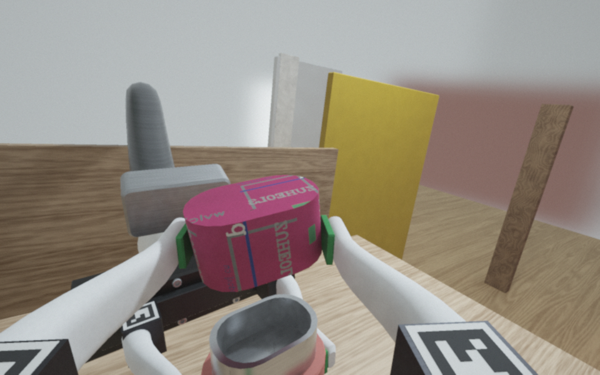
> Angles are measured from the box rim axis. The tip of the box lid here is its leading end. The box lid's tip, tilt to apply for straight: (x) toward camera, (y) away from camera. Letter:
x
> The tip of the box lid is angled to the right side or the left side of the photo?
It is angled to the right side.
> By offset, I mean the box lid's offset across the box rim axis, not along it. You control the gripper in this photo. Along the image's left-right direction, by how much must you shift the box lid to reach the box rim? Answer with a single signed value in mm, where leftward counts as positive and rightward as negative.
-0.9 mm
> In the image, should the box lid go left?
No
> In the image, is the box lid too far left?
Yes
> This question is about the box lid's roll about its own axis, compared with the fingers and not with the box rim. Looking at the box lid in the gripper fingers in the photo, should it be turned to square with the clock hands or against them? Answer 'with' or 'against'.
with
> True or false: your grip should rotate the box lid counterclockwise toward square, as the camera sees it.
False
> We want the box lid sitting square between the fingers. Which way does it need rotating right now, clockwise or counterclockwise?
It needs rotating clockwise, by 17.1°.
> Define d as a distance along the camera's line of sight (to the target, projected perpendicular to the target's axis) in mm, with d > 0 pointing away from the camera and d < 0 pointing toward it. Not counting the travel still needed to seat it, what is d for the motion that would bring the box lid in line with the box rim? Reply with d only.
-7.0
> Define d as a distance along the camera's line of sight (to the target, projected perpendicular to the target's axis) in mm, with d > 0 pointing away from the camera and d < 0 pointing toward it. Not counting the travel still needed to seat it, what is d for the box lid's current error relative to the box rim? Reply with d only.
7.0
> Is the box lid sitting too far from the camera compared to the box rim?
Yes
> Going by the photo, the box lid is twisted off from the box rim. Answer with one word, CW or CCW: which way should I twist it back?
CCW
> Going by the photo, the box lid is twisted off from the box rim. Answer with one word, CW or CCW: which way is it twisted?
CW
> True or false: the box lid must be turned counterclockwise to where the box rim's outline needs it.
True
